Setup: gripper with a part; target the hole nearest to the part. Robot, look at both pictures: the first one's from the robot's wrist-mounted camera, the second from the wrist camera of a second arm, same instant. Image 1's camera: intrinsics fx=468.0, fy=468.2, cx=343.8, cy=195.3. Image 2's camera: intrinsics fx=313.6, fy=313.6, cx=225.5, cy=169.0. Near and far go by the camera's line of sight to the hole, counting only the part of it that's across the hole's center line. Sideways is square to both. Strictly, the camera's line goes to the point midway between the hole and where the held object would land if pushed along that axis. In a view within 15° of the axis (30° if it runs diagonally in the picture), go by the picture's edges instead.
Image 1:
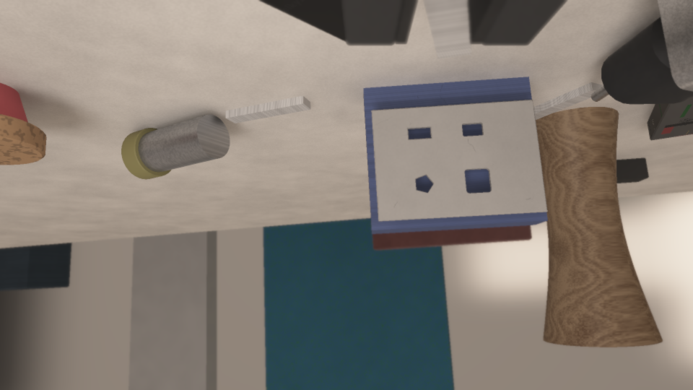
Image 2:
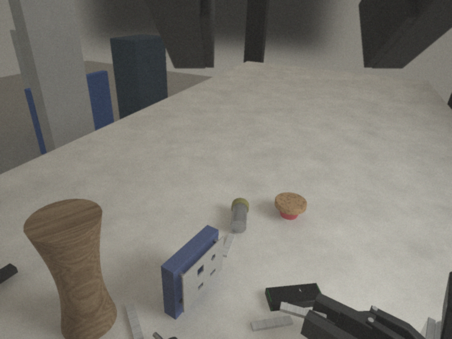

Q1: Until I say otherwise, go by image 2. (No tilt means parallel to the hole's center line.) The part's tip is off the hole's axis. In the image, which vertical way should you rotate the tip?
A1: Up
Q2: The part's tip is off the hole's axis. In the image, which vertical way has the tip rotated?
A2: Down
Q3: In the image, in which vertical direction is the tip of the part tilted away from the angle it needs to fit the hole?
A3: Down
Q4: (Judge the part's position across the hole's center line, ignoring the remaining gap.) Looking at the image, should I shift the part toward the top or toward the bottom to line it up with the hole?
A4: Shift it toward the bottom of the image.
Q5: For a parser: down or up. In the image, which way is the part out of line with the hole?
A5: up
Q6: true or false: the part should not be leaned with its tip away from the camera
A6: false
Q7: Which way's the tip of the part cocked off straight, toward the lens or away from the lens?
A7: Toward
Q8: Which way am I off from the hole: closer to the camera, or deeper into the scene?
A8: Closer to the camera.
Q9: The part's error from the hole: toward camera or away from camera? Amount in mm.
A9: Toward camera, 2.6 mm.
